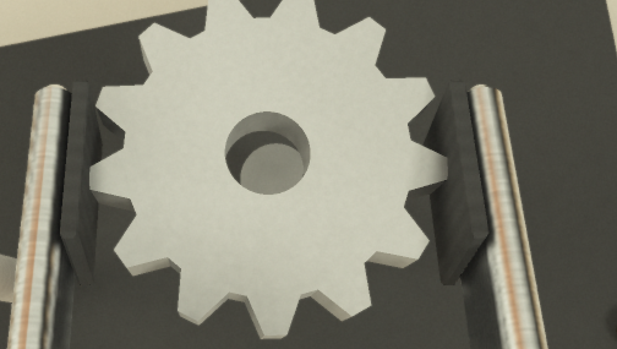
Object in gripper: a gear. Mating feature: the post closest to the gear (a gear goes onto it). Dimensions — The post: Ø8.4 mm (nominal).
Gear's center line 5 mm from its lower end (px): (266, 158)
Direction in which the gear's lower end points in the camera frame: [0.00, 0.22, 0.98]
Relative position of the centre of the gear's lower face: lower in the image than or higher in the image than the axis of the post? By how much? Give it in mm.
0.3 mm lower
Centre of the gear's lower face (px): (263, 169)
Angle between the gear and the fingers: 75°
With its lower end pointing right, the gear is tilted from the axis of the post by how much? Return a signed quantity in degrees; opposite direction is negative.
-15
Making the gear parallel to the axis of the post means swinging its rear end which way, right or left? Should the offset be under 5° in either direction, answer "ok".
Left
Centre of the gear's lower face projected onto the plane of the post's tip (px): (274, 179)
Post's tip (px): (274, 177)
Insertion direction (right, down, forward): [0.26, 0.20, 0.94]
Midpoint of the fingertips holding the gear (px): (265, 112)
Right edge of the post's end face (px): (308, 175)
